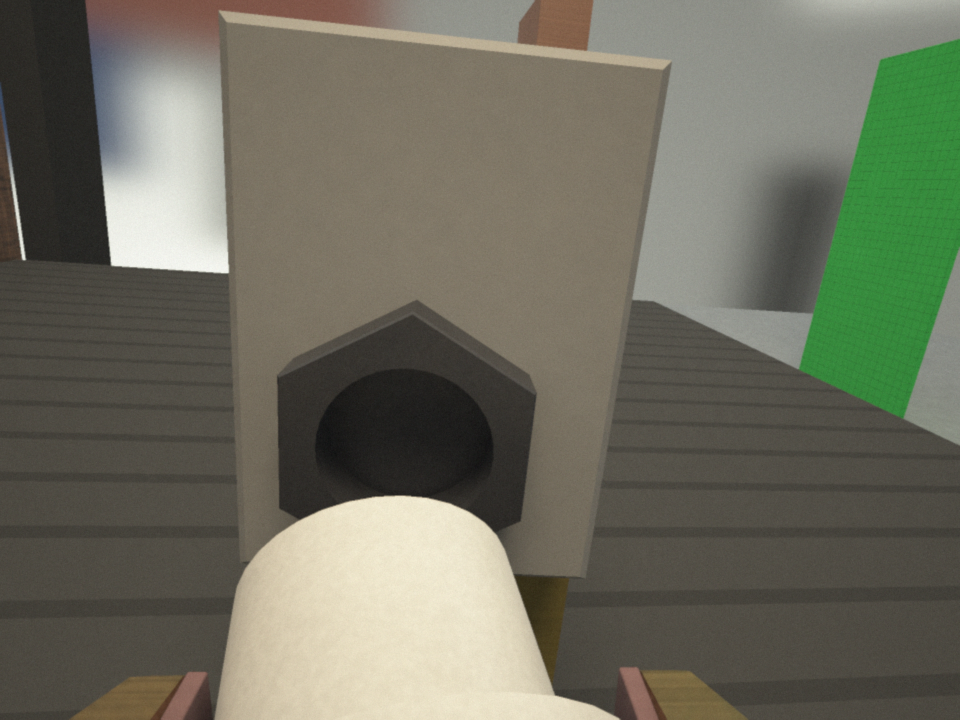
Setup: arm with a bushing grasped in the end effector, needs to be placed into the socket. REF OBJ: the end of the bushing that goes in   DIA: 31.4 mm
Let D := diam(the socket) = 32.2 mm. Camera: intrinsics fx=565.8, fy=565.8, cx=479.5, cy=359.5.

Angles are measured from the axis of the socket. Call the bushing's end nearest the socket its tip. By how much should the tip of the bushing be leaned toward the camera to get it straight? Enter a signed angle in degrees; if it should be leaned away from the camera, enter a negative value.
-10°
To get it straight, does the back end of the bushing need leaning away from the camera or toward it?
Toward the camera
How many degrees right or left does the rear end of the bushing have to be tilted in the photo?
13° left.
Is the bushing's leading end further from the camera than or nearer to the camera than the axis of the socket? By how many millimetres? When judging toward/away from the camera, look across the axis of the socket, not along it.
0 mm
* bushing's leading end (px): (378, 599)
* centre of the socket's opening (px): (405, 453)
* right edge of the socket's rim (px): (491, 467)
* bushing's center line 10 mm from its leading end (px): (386, 681)
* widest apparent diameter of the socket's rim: 178 px
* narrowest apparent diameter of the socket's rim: 160 px
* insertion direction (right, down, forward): [-0.04, -0.29, 0.96]
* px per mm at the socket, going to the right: 5.5
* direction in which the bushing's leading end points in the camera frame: [-0.23, -0.48, 0.85]
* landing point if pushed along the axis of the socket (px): (405, 452)
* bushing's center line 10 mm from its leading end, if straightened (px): (366, 668)
